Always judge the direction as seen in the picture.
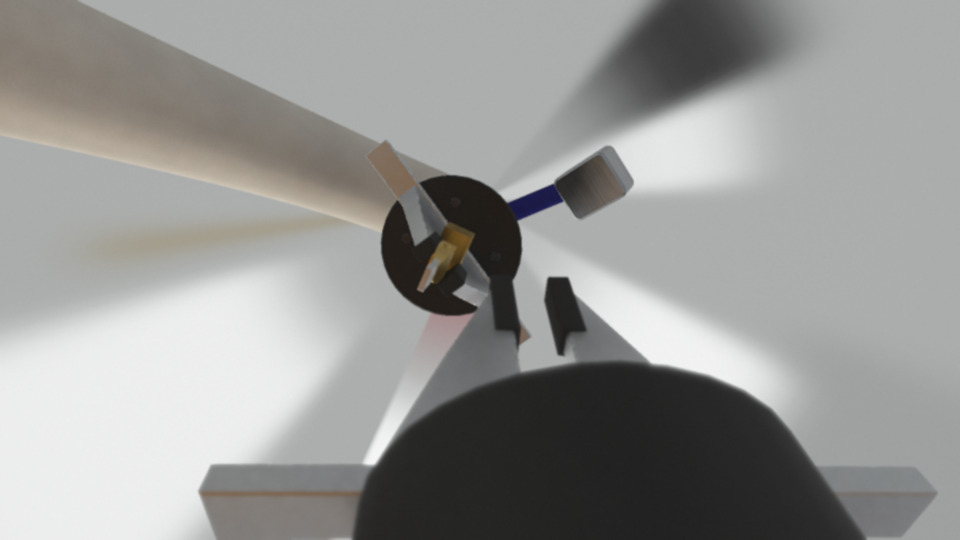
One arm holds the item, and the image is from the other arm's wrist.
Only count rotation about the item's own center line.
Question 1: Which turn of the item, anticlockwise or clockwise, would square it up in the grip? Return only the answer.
clockwise
